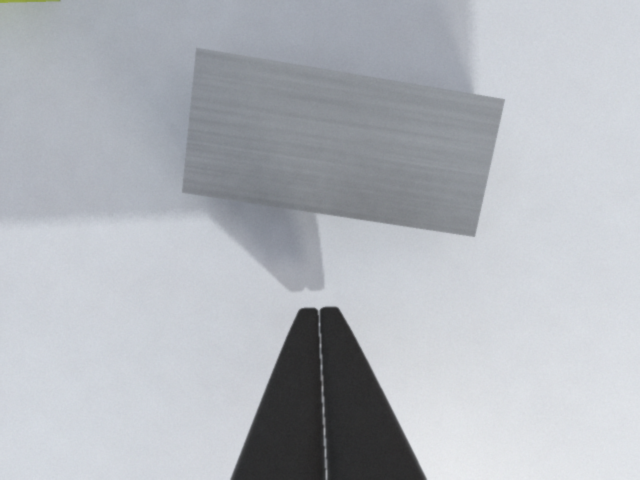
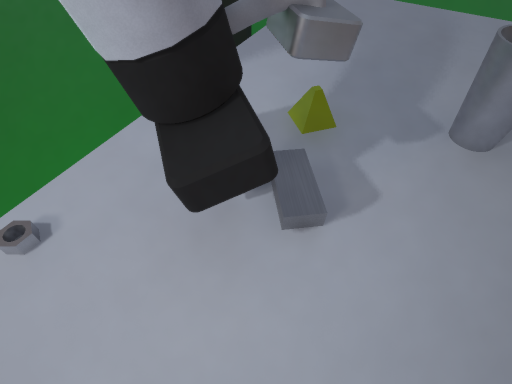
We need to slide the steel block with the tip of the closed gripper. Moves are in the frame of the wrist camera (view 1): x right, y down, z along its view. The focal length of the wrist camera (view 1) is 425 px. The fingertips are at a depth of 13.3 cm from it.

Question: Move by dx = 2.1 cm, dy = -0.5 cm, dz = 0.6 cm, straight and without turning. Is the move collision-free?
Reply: Yes

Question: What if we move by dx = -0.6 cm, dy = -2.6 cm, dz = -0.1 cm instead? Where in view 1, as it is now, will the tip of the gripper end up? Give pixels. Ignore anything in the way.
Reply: (298, 238)
